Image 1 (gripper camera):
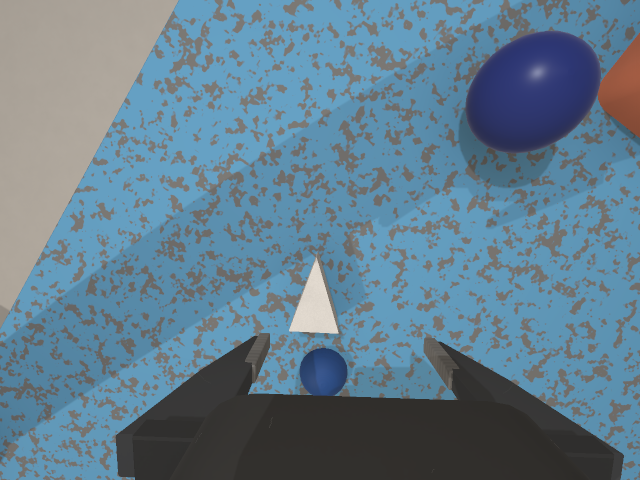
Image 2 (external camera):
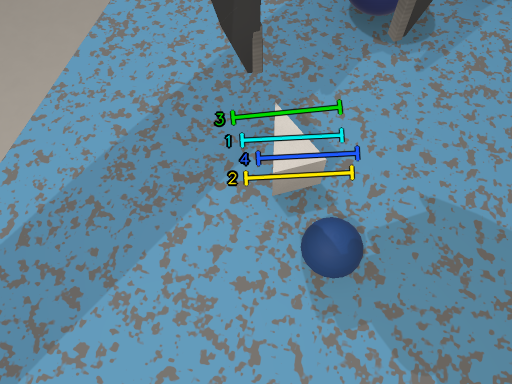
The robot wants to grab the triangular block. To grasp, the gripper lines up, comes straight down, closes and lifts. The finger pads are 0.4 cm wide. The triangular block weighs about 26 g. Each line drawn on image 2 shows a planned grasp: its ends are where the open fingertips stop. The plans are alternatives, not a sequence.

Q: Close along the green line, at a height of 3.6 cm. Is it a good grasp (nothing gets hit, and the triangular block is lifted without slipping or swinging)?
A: No

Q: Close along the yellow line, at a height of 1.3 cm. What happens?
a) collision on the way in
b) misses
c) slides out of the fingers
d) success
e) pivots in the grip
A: d
